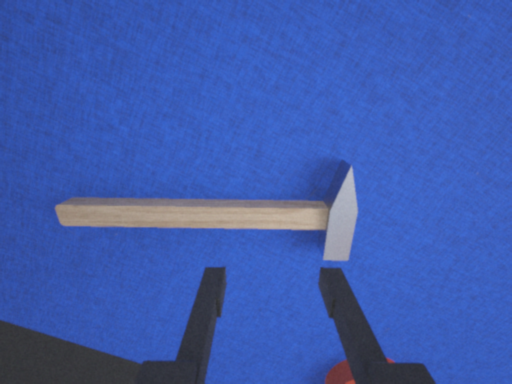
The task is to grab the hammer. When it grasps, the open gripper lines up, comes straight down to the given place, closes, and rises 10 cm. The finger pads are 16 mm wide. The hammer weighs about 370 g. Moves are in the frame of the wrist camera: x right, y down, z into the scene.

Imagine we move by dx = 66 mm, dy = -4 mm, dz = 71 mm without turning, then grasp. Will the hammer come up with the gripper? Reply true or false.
true

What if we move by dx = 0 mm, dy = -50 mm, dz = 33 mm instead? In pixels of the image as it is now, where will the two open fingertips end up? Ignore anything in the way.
(232, 201) and (308, 201)

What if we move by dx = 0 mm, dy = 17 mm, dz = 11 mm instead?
(228, 293) and (314, 293)

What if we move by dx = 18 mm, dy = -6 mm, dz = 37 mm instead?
(253, 252) and (327, 252)

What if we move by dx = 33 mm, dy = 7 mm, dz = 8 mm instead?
(273, 280) and (361, 280)

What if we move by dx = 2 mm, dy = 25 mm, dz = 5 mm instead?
(230, 306) and (319, 307)

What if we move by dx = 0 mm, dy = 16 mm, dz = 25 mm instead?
(230, 283) and (310, 283)

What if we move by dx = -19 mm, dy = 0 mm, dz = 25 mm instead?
(206, 263) and (286, 264)

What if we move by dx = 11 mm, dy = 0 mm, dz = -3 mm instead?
(242, 277) and (336, 277)
